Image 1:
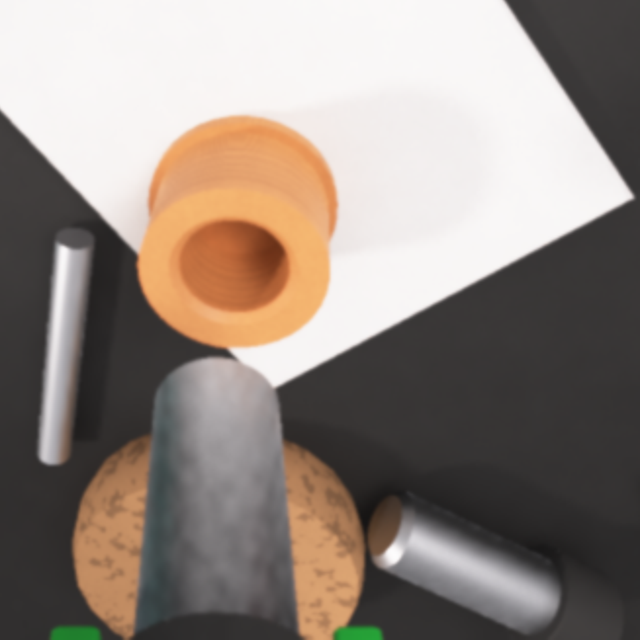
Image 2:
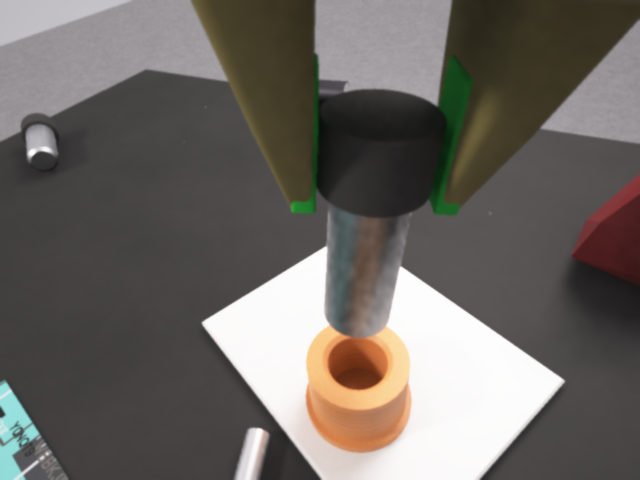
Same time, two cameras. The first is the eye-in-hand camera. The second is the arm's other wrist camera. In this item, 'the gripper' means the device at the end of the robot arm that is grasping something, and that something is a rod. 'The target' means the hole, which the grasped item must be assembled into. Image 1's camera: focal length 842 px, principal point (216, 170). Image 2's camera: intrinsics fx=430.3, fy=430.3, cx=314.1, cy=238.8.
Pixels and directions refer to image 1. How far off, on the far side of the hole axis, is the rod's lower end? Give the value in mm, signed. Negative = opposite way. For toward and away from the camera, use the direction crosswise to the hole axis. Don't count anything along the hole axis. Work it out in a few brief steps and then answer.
Image 1: tip at (216, 397), hole at (233, 272)
Image 2: tip at (356, 315), hole at (357, 359)
Let g be the gap along the axis, d the offset away from image 1's camera, and s the offset to the right in image 1
s ≈ 0.0 mm
In image 1 it looks 18.9 mm out along the axis: 0.57 g + 0.82 d = 18.9
In image 2 it looks 11.9 mm out along the axis: 0.54 g - 0.84 d - 0.03 s = 11.9
Solving: g = 27.8 mm, d = 3.7 mm
Answer: 3.7
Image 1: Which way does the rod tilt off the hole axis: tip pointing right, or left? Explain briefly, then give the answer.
Tip at (216, 397)
30 mm back along its center line: (216, 572)
If it were straight, that would be at (192, 574)
The difference has a component of 23.4 px right
At about 8.42 px/mm, that's 23.4 / 8.42 = 2.8 mm
Its back end leans asin(2.8 / 30) = 5° that way, so its tip points left
Answer: Left
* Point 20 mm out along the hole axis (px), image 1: (223, 345)
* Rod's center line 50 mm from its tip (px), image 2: (376, 157)
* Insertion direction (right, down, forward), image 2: [0.08, 0.75, 0.66]
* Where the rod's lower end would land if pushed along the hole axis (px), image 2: (357, 369)
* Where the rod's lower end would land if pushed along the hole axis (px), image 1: (231, 289)
